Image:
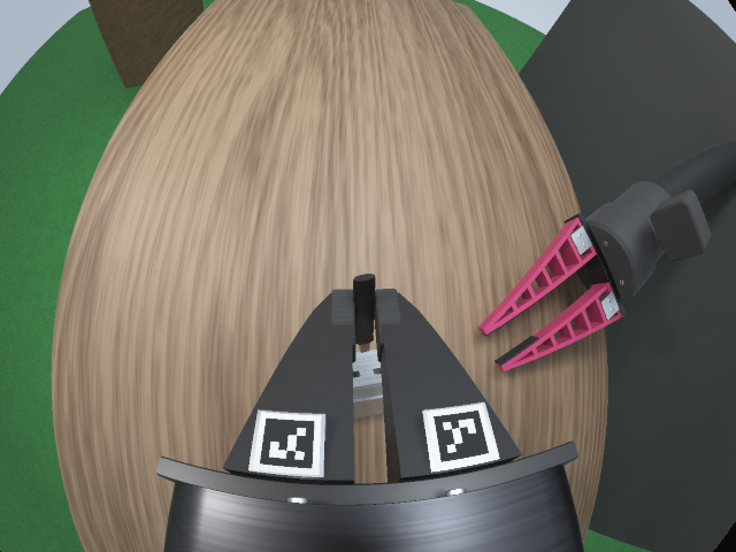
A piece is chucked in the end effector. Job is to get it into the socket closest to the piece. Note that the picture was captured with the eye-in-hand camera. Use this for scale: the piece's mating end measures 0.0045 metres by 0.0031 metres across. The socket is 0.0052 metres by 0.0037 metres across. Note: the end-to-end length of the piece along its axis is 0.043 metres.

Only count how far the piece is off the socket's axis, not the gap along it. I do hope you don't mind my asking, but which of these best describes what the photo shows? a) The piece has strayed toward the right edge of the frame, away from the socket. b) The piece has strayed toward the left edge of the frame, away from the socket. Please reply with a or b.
a

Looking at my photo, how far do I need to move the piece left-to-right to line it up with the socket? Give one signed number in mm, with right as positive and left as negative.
-2.9 mm

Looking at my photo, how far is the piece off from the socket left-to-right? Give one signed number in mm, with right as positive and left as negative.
+2.9 mm

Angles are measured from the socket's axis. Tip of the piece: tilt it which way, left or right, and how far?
5° to the left

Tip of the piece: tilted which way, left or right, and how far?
5° to the right

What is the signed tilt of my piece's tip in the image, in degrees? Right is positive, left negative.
5°

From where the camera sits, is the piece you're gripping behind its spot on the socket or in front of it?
Behind

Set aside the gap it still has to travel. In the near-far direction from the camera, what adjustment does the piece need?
Move it nearer the camera.

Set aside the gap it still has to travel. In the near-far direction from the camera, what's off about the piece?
It's too far from the camera.
